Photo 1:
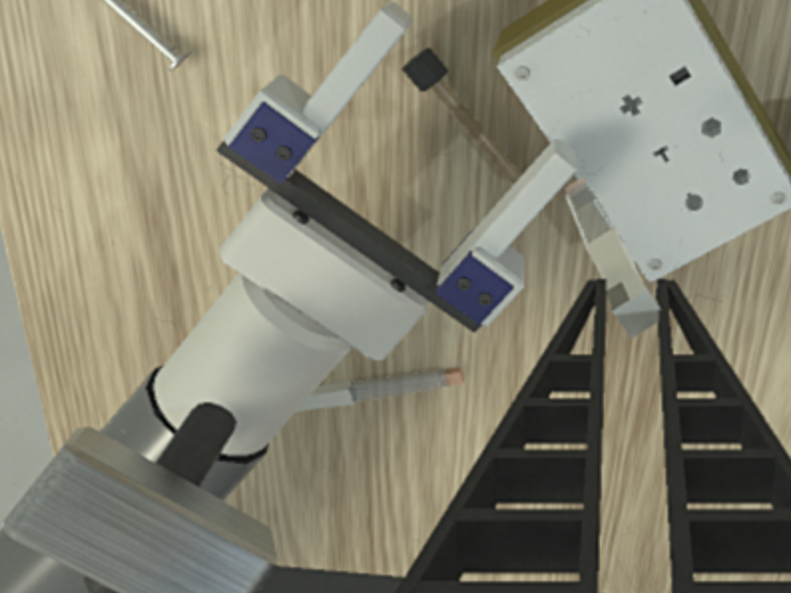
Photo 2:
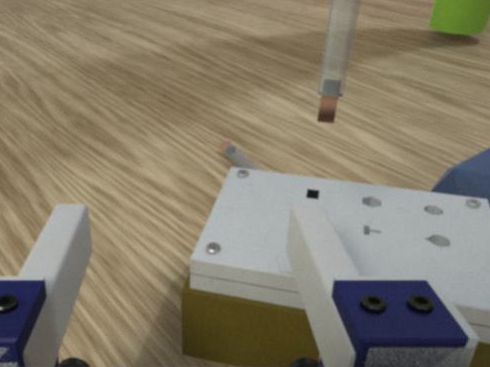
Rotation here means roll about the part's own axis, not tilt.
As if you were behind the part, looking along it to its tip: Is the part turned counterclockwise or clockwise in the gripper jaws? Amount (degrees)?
31 deg counterclockwise
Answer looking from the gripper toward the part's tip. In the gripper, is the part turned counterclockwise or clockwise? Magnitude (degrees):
31 deg counterclockwise
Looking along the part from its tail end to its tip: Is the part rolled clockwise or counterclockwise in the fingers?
counterclockwise
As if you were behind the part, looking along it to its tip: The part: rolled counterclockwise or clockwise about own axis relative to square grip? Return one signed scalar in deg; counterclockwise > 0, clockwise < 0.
31
